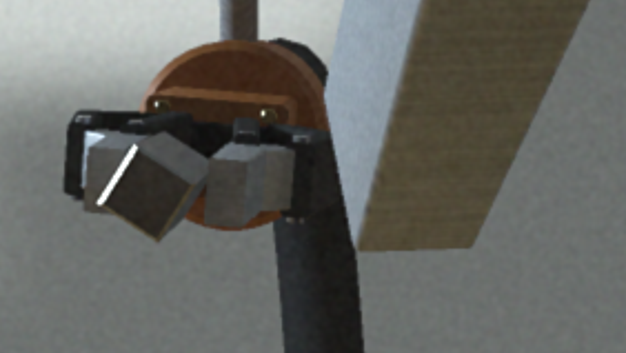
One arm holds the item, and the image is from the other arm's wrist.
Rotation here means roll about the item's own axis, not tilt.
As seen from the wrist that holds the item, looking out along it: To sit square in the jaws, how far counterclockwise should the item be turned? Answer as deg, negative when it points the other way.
-28
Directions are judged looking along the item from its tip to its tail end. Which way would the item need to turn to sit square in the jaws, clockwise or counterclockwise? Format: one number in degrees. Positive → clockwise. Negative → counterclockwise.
-28
